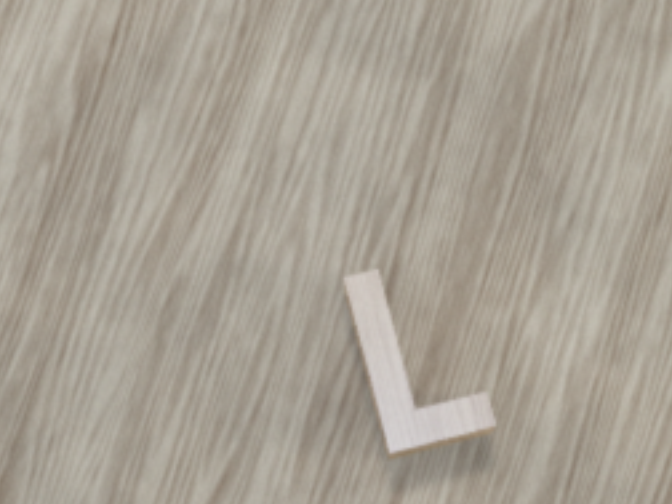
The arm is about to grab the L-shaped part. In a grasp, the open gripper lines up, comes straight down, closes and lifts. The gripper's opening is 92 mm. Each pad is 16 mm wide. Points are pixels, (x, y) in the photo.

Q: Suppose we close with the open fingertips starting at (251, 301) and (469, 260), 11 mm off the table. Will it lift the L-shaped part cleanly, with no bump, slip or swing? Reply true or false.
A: true
